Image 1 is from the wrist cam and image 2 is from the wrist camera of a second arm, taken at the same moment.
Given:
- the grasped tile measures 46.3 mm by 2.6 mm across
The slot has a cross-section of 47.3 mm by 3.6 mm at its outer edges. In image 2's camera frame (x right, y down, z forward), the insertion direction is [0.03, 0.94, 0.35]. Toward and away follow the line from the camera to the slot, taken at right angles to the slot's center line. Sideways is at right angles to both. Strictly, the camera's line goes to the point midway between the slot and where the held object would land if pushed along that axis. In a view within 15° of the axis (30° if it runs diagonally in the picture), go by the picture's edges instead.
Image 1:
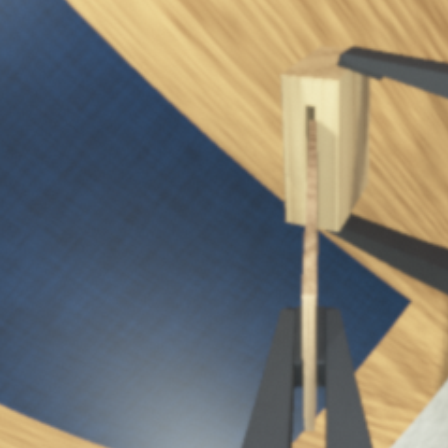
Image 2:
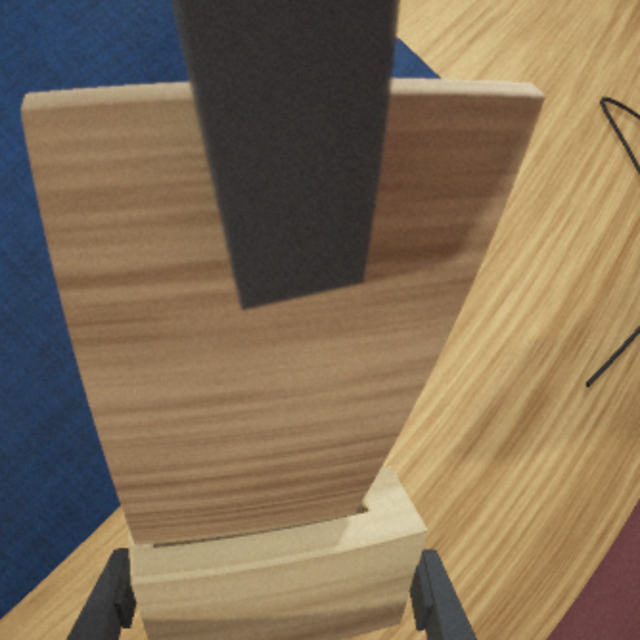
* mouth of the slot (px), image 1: (310, 165)
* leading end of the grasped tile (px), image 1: (313, 178)
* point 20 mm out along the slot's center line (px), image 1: (289, 189)
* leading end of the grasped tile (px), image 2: (246, 527)
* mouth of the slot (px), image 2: (261, 525)
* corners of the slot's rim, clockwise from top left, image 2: (150, 533), (363, 499), (369, 510), (151, 546)
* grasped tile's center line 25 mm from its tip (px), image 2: (254, 479)
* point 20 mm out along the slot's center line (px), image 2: (260, 459)
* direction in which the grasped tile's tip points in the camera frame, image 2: [-0.05, 0.76, 0.65]
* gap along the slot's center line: 2.8 mm
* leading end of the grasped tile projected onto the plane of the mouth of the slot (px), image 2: (246, 535)
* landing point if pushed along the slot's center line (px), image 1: (316, 174)
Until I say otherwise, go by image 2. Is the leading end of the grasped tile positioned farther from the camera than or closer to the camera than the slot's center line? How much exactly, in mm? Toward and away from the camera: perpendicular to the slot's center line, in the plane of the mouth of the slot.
2.9 mm closer
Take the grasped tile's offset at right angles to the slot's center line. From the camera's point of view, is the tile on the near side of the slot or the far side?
The near side.
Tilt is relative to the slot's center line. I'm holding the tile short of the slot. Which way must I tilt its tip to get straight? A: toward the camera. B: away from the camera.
A
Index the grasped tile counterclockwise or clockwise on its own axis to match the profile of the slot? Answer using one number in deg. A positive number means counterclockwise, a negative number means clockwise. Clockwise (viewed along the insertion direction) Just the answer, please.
0
